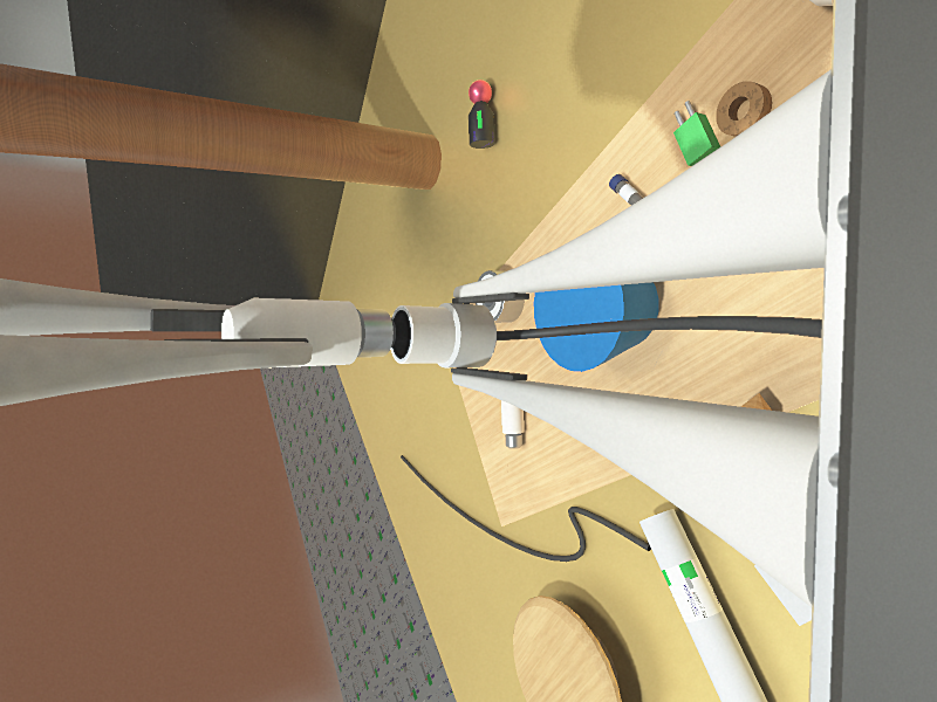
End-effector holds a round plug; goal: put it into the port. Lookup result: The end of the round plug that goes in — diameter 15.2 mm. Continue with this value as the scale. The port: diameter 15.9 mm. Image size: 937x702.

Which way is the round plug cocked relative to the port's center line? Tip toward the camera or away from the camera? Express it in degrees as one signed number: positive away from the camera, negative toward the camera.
6.4
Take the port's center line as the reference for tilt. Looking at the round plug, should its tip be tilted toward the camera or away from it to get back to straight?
toward
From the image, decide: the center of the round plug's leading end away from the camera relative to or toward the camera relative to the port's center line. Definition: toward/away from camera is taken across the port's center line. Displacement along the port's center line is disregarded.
away
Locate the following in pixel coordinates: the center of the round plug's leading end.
[387, 332]
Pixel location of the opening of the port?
[400, 334]
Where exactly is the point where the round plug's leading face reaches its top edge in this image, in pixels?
[387, 316]
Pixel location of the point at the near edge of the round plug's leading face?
[396, 333]
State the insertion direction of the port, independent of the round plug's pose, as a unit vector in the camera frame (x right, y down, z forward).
[0.86, 0.00, 0.51]
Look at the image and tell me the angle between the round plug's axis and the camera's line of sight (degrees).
61.1°
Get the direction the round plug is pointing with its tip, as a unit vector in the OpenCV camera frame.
[0.80, -0.02, 0.61]
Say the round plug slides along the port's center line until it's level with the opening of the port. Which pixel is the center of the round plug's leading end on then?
[398, 333]
